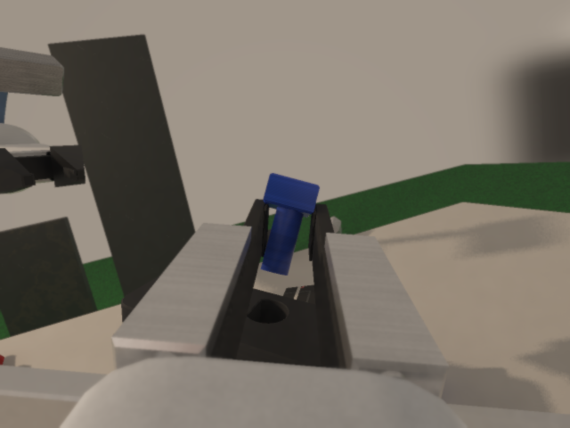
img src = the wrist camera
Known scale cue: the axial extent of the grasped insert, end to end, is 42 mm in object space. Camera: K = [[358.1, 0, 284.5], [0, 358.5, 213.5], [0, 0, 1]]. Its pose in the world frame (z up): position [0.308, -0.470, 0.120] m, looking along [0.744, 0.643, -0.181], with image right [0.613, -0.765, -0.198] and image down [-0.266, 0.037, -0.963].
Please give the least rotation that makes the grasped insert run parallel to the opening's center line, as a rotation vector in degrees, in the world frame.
[4, -22, -7]
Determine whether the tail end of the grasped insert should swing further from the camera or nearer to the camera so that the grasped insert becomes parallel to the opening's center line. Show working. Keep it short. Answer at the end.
If it were straight, the grasped insert would be seen about 64° from end-on
It's seen about 86° from end-on
Its tail end leans 86 - 64 = 22° further from the camera, so its tip points nearer to the camera
So: nearer
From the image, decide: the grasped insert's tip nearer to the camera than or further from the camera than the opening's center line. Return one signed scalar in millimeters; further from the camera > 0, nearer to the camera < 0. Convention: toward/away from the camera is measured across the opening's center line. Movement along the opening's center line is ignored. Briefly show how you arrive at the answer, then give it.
Tip at (270, 270), opening at (266, 310)
Gap along the axis ≈ 11.3 mm
Pushed straight in, it lands at (269, 292)
Its miss has a component of 17.5 px further from the camera
Scale that way ≈ 1.18 px/mm
Offset = 17.5 / 1.18 = 14.8 mm
So: 14.8
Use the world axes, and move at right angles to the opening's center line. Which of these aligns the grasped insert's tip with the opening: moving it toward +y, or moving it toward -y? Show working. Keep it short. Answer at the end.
Move to the right ≈ -0.7 mm, along [0.62, -0.74, -0.27]
Move further from the camera ≈ -14.9 mm, along [0.78, 0.61, 0.11]
y: -0.7 × -0.74 + -14.9 × 0.61 = -8.6 mm
So: -y
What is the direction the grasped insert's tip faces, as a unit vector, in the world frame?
[-0.48, 0.18, -0.86]
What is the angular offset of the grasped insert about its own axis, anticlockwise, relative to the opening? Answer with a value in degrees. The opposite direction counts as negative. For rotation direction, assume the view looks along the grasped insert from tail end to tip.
19
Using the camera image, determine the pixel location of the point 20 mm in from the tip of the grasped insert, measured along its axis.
(282, 228)
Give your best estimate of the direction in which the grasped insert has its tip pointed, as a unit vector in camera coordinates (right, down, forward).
[-0.26, 0.96, -0.08]
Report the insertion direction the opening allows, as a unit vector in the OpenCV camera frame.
[-0.07, 0.95, 0.29]
